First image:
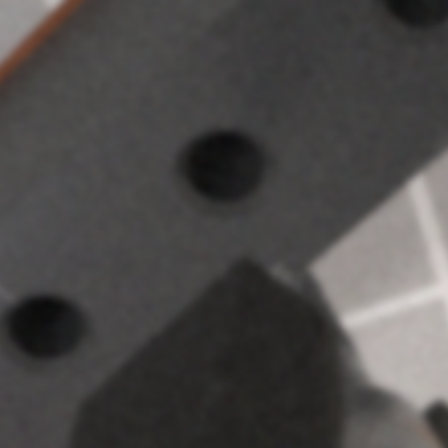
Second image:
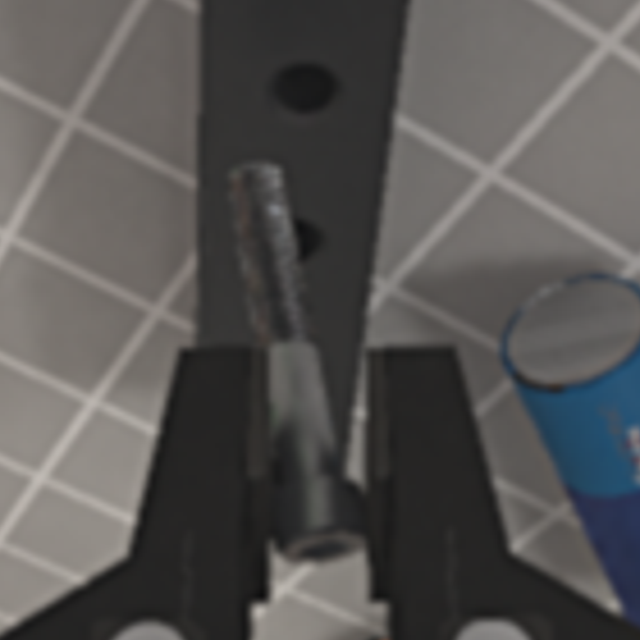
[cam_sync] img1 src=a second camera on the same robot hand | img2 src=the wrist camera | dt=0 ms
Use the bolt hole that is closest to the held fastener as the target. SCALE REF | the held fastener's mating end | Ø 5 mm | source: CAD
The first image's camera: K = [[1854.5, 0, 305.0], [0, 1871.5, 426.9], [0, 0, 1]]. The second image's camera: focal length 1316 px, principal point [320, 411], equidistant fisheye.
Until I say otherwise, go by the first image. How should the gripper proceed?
Tilt the held fastener's back end 5° left and 18° away from the camera, pivoting on its tip. Shift the held fastener 4 mm left and 3 mm toward the camera. Then slide it straight in.
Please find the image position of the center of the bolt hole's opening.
[225, 173]
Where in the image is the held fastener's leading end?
[287, 296]
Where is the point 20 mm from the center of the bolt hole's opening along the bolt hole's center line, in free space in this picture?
[238, 327]
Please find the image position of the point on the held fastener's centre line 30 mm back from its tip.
[356, 442]
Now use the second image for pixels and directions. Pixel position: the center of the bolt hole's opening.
[304, 94]
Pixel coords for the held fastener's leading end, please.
[255, 177]
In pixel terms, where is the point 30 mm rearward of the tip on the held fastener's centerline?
[310, 476]
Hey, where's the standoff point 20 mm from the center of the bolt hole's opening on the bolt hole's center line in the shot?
[304, 223]
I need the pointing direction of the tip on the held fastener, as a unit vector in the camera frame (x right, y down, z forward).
[-0.17, -0.89, 0.43]
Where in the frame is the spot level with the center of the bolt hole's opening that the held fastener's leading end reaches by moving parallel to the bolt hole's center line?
[258, 99]
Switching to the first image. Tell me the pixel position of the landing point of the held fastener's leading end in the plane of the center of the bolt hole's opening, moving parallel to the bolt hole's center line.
[276, 202]
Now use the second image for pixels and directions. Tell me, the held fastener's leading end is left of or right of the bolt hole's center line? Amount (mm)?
left, 5 mm
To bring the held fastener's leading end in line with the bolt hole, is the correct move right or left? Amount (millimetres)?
right, 5 mm
